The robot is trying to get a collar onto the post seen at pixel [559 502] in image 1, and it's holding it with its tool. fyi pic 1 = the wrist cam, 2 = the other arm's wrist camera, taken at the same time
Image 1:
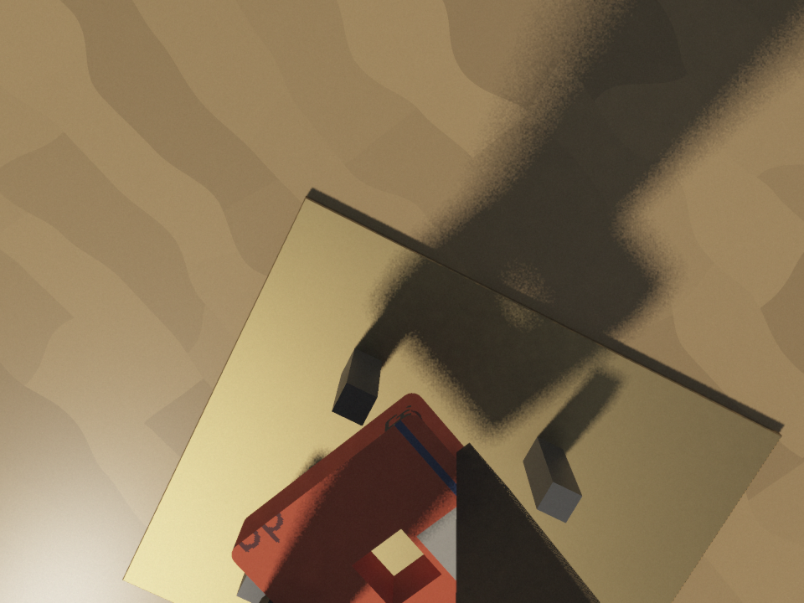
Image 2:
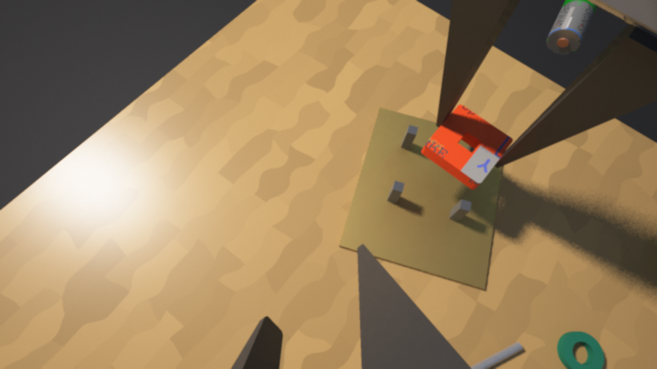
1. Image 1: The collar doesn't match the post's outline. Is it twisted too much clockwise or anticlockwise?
clockwise
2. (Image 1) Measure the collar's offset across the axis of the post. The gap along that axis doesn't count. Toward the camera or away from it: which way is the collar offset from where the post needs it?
Toward
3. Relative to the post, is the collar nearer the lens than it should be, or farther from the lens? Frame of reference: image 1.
Nearer
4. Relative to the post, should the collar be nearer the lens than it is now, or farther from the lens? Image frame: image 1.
Farther
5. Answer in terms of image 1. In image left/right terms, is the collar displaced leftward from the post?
Yes
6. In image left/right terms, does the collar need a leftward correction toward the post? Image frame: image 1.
No
